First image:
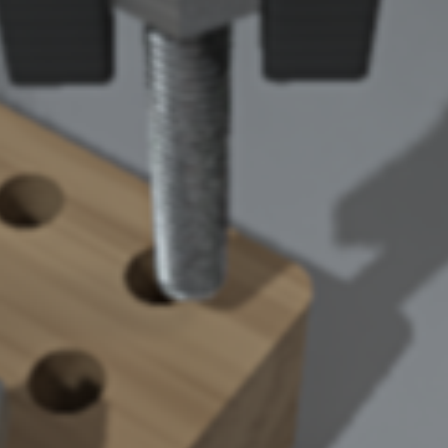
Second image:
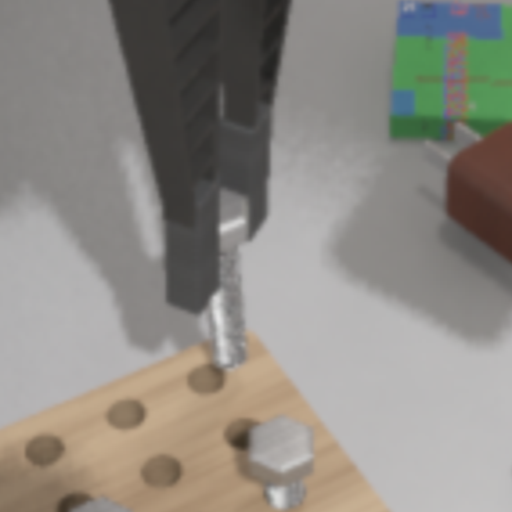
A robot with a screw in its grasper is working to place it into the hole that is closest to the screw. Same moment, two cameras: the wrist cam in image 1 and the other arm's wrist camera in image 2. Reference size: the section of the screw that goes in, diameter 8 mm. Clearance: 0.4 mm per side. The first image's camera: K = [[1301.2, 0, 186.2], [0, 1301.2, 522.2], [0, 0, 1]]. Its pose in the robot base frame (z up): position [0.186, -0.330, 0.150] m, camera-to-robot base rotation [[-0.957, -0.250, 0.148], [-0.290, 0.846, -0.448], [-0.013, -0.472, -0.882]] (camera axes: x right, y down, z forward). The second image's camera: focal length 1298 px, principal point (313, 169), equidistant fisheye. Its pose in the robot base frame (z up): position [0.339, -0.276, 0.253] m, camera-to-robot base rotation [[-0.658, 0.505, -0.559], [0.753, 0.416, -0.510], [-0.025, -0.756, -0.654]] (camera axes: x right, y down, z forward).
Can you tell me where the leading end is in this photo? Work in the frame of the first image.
(192, 273)

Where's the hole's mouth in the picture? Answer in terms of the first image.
(161, 275)

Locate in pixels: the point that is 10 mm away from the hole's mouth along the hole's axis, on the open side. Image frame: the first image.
(158, 217)

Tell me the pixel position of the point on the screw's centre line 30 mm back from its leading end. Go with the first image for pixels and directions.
(188, 58)

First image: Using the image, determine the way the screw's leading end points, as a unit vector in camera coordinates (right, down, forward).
[0.01, 0.47, 0.88]

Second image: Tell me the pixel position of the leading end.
(230, 356)

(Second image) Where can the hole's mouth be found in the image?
(206, 379)

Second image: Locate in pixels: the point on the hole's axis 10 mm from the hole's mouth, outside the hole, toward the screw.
(202, 349)

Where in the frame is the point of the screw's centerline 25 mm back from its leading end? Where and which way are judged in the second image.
(221, 277)

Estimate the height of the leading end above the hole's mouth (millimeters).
6.1 mm

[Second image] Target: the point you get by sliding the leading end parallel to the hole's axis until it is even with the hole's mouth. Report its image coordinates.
(232, 374)

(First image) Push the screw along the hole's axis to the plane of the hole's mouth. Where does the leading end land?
(192, 308)

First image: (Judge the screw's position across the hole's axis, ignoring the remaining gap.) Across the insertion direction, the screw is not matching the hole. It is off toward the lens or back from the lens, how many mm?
Toward the lens, 4.8 mm.

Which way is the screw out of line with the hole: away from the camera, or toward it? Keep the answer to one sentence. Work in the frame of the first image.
It is out of line toward the camera.

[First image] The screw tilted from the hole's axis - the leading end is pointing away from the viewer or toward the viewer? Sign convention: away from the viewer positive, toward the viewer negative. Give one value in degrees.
0.0

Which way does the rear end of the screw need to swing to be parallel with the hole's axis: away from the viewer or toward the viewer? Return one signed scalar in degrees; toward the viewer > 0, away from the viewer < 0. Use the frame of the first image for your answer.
0.0

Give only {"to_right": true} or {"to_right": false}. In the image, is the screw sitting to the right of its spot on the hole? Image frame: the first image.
{"to_right": true}
